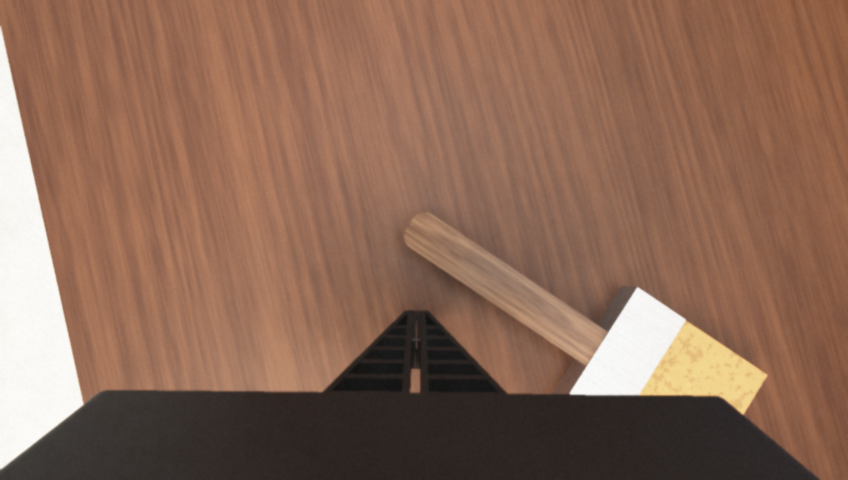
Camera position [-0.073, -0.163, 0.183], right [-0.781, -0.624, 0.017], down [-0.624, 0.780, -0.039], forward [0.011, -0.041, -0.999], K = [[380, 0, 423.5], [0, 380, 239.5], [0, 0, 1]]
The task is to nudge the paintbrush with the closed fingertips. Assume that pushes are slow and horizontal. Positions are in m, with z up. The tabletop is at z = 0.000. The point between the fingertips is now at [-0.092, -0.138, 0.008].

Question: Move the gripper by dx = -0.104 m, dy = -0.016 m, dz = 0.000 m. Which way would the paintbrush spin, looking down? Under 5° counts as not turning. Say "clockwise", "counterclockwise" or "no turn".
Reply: counterclockwise

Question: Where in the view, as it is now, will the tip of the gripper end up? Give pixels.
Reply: [617, 437]

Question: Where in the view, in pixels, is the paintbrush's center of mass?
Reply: [603, 354]

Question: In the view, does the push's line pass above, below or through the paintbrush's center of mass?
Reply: Below it

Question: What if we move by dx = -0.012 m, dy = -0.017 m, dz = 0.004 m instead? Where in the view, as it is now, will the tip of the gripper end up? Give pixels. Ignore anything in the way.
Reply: [461, 311]

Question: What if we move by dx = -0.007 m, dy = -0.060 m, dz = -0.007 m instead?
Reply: [506, 231]
